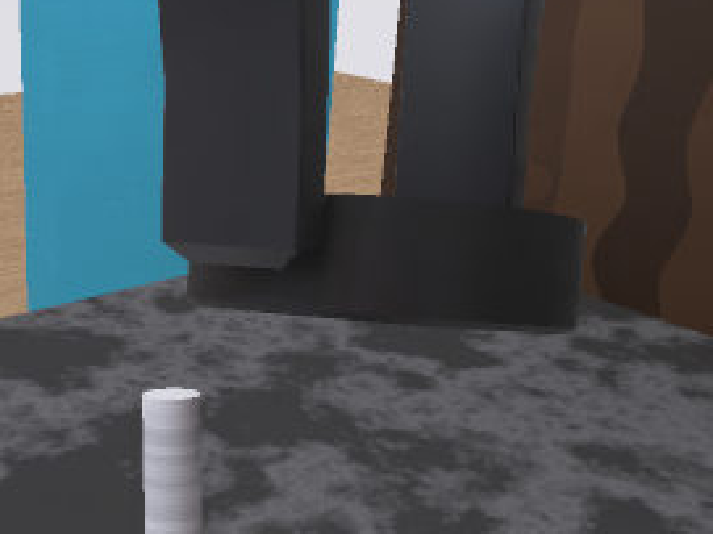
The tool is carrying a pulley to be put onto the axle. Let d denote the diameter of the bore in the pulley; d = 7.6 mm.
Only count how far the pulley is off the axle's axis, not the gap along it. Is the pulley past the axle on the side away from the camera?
Yes

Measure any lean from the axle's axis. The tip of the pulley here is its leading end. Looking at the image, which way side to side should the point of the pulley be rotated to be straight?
Right

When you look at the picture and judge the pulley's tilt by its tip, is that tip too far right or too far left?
The tip is too far left.

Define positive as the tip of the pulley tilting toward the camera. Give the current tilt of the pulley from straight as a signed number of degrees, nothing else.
6

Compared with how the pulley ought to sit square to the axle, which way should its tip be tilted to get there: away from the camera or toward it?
Away from the camera

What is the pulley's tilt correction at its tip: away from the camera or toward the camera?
The tip needs 6° away from the camera.

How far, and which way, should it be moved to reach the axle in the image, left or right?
23 mm left

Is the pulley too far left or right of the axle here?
right

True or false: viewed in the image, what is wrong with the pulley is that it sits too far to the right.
True
